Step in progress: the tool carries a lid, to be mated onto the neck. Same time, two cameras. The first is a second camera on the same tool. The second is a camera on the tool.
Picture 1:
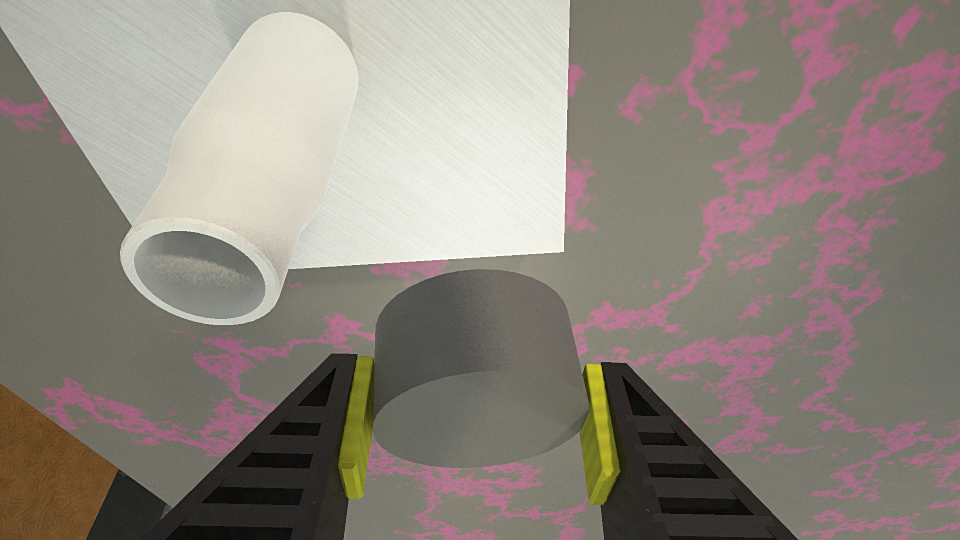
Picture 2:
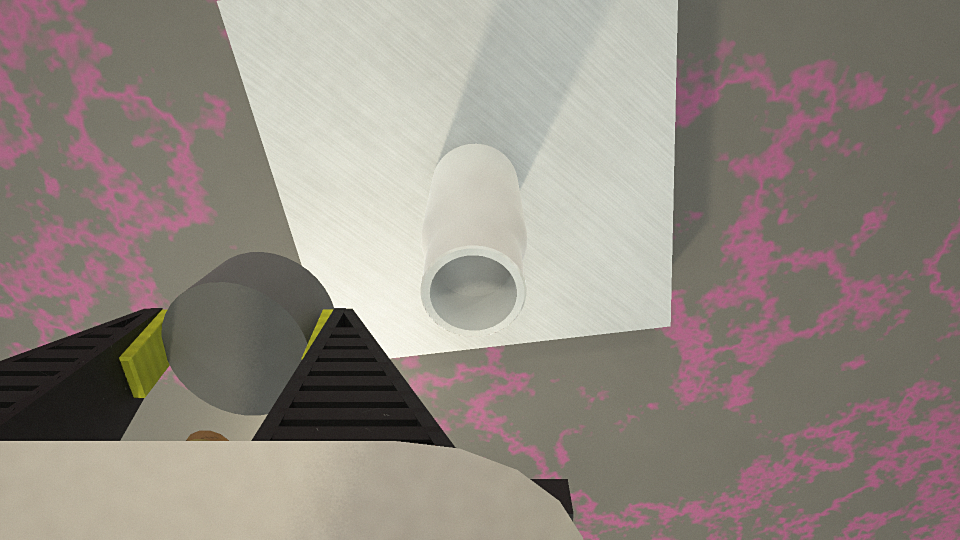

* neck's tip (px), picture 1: [201, 278]
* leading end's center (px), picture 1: [472, 329]
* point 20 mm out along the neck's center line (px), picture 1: [151, 383]
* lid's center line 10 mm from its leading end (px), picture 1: [478, 388]
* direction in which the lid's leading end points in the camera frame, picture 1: [-0.09, -0.77, 0.63]
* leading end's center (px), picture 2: [270, 314]
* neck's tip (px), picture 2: [473, 294]
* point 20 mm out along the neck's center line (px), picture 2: [472, 345]
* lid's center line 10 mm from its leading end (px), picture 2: [249, 337]
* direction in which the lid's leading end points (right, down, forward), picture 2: [0.09, -0.39, 0.91]
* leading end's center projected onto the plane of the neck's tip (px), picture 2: [282, 294]
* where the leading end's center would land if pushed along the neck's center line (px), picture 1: [473, 288]
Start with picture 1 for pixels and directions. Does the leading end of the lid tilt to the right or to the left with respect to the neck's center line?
left
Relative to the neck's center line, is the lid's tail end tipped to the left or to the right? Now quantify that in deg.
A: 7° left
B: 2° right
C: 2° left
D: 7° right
D
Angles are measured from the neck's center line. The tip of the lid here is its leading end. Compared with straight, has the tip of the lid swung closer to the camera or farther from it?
closer
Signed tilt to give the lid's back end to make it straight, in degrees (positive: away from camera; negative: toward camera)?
-4°
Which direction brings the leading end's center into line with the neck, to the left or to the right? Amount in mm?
41.7 mm left
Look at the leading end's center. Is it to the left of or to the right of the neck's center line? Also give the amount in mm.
41.7 mm right
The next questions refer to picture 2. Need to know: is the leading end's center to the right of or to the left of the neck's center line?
left
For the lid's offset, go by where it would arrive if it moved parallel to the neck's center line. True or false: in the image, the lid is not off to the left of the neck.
False
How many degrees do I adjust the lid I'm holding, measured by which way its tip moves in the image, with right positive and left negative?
-7°
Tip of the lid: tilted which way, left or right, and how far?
7° to the right
